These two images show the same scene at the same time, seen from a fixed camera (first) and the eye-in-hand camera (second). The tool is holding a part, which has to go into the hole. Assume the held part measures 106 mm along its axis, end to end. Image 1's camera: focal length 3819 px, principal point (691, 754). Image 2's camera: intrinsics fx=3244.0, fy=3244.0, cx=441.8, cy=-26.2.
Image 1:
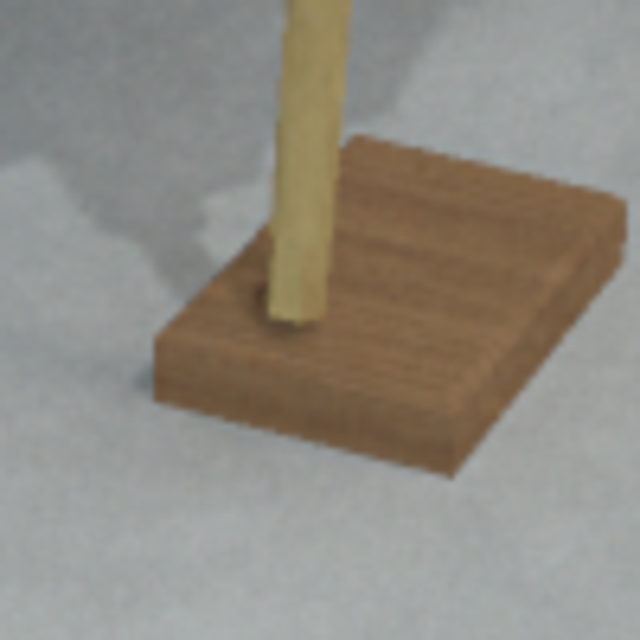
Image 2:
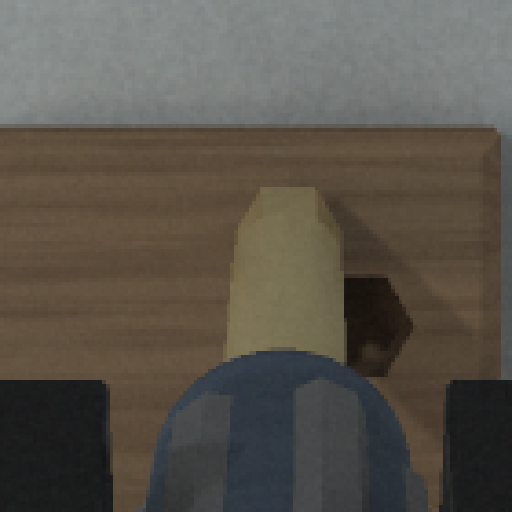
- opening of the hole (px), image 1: (283, 294)
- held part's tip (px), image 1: (295, 313)
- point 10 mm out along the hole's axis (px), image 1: (283, 220)
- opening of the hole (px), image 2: (357, 326)
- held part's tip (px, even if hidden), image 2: (288, 229)
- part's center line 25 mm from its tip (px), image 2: (286, 325)
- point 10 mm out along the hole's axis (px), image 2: (360, 343)
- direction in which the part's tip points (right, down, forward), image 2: [-0.04, -0.16, 0.99]
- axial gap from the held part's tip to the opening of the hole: 2.5 mm
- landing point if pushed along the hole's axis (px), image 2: (288, 225)
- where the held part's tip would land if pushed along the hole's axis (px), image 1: (295, 332)
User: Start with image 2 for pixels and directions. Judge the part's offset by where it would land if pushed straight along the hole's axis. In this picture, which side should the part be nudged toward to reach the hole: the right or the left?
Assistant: It should be nudged toward the right.
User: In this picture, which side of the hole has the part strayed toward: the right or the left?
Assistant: It has strayed toward the left.
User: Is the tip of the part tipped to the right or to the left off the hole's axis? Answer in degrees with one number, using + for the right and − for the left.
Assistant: 0
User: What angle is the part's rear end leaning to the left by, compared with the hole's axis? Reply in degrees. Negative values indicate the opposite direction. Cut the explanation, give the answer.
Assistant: 0
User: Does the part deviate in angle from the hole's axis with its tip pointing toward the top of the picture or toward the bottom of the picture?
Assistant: up
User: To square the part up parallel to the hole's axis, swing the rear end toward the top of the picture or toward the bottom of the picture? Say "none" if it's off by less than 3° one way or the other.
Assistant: up
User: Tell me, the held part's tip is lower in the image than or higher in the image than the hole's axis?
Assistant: higher
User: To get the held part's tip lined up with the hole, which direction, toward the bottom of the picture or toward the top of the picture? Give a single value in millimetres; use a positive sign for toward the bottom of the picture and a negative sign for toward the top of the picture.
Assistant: 7.2
